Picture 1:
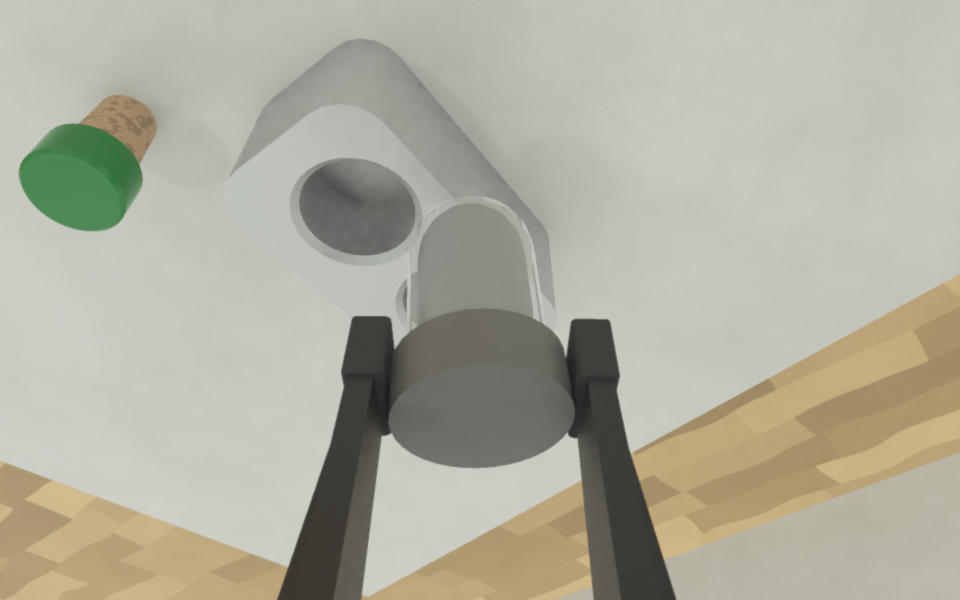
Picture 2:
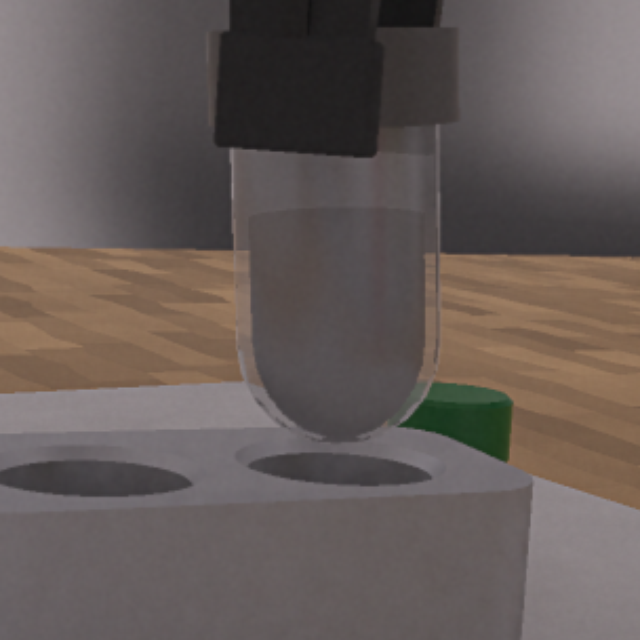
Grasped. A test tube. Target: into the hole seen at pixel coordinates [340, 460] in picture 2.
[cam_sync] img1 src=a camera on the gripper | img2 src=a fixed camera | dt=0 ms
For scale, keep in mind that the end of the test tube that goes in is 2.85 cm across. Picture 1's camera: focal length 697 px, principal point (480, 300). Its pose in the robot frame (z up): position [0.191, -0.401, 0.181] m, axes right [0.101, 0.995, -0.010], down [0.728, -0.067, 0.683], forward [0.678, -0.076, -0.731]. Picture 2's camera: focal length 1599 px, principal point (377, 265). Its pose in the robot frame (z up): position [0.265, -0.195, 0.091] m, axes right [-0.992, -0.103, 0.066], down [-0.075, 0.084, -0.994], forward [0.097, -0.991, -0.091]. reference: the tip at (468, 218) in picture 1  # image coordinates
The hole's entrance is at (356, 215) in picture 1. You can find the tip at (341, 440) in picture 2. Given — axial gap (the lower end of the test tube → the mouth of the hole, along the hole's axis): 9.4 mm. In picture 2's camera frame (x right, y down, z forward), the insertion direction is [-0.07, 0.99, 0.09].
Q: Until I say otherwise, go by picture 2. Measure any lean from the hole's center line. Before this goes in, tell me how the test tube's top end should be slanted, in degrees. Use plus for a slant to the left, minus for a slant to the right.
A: -5°
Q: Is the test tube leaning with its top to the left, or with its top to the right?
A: Top to the left
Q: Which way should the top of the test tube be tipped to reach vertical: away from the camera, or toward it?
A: away
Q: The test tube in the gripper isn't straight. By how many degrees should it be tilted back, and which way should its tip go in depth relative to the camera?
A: 3°, tip toward the camera
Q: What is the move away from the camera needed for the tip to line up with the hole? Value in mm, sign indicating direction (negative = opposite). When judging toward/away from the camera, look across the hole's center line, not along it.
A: 29.6
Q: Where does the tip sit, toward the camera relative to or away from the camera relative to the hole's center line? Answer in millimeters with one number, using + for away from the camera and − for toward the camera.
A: -29.6
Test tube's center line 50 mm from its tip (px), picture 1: (480, 389)
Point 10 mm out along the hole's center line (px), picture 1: (350, 239)
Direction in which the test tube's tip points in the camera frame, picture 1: [-0.05, -0.73, 0.68]
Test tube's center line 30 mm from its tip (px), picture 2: (336, 227)
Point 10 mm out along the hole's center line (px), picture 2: (344, 398)
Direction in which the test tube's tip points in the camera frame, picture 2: [0.02, 0.99, 0.14]
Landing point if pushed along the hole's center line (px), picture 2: (336, 505)
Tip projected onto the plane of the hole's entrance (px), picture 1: (469, 196)
